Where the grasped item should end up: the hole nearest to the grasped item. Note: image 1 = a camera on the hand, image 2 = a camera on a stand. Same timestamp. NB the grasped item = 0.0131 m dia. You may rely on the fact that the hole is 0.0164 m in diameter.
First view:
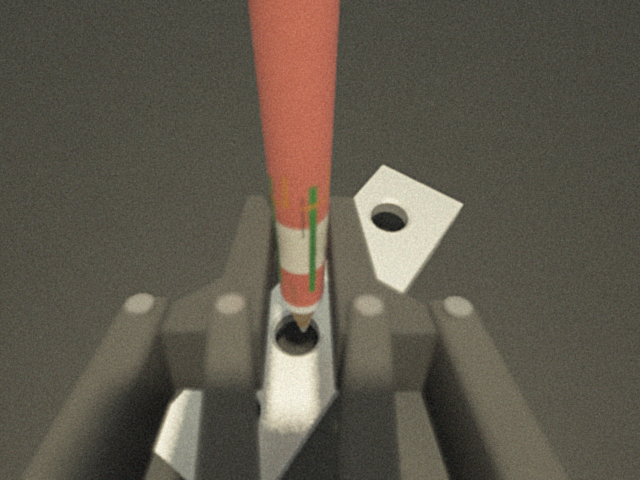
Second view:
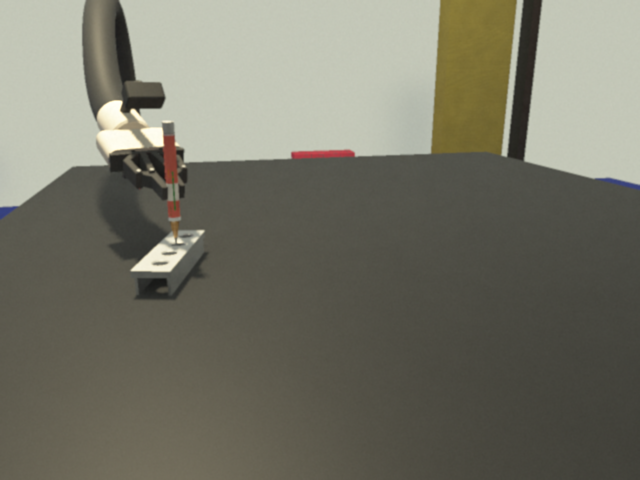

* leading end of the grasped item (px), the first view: (303, 330)
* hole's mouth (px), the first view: (297, 331)
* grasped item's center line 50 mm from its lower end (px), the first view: (301, 253)
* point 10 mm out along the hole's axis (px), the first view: (297, 319)
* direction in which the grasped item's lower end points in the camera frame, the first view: [0.00, 0.57, 0.82]
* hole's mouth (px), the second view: (178, 243)
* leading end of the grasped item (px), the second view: (176, 243)
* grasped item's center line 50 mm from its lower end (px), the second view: (173, 200)
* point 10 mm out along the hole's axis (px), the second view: (177, 235)
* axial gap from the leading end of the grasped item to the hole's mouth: 1 mm
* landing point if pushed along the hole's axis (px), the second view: (176, 244)
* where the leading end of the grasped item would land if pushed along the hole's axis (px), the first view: (303, 331)

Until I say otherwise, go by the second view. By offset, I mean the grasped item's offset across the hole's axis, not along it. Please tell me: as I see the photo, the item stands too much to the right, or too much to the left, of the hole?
Too much to the left

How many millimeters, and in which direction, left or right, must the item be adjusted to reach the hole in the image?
2 mm, right

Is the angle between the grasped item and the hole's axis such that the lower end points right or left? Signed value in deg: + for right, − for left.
-1

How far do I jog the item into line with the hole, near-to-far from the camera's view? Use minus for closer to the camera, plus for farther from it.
+1 mm

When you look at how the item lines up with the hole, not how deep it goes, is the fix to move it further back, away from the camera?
Yes

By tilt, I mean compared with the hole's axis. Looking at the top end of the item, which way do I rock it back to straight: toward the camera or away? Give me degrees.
Toward the camera, 2°

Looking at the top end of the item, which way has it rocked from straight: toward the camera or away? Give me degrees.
Away from the camera, 2°
